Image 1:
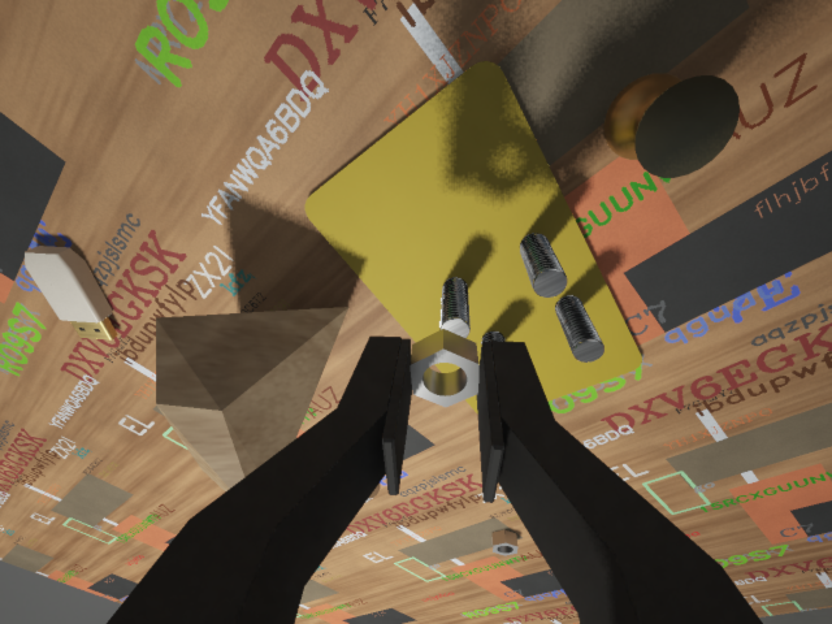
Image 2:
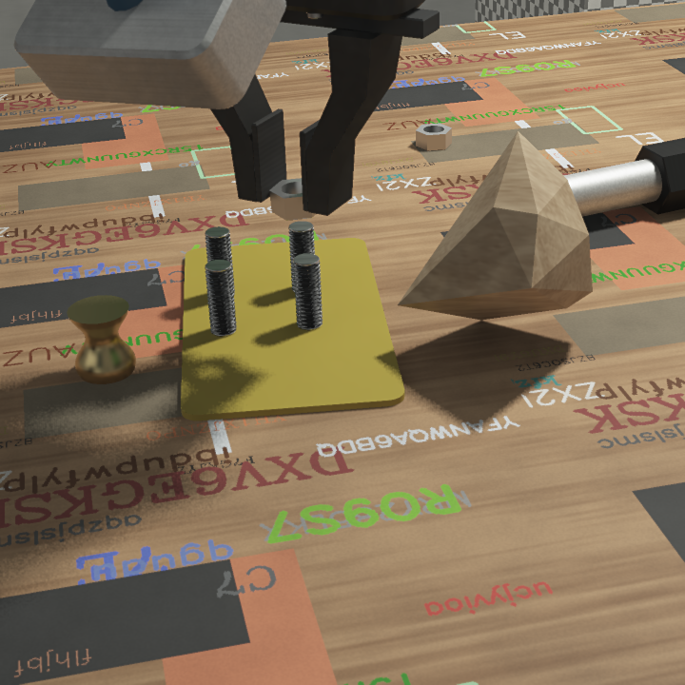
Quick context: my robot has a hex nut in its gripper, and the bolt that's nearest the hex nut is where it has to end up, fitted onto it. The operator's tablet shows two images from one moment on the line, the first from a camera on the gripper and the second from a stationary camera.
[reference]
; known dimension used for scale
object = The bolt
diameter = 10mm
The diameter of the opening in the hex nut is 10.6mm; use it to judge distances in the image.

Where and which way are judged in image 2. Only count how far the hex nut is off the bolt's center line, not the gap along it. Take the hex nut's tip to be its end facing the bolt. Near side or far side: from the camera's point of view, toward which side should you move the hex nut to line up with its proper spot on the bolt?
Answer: Far side
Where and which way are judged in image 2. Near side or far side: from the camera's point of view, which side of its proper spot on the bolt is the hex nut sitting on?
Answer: Near side
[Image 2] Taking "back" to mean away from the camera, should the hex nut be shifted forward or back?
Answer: back
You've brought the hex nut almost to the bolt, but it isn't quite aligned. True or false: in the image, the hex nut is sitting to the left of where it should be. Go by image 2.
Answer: True
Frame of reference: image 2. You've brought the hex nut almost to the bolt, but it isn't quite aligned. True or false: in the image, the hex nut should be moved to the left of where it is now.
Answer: False
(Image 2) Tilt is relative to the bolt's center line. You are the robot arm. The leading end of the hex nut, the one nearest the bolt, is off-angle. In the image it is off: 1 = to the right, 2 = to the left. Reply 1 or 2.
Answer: 1
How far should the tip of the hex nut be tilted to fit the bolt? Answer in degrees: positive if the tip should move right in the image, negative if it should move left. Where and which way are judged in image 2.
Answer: -2°
